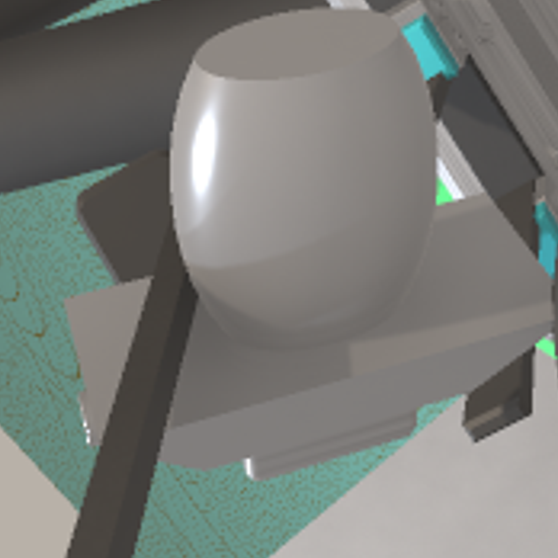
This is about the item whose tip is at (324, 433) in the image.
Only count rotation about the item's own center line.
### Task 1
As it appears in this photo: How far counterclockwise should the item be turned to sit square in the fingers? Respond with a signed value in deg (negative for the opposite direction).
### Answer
-22.6

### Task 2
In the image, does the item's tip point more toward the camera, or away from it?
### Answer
away

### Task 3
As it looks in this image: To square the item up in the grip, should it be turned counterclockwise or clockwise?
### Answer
clockwise

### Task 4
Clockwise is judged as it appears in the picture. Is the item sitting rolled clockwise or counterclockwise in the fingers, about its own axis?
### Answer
counterclockwise
